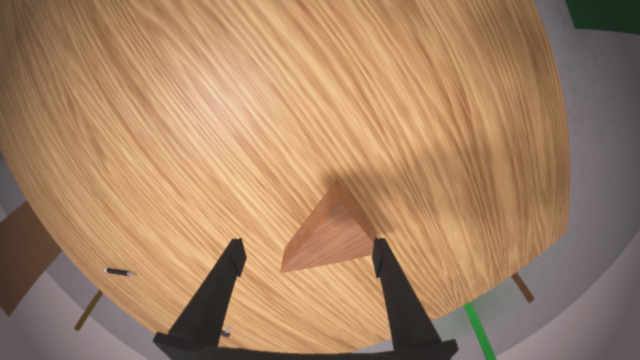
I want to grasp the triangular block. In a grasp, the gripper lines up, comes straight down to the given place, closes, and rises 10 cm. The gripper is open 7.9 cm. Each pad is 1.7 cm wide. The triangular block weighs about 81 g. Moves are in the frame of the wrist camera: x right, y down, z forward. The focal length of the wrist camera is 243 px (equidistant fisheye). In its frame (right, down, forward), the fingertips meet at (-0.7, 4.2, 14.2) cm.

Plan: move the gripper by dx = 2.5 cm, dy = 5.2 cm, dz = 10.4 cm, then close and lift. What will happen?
The fingers miss it, and close on air.
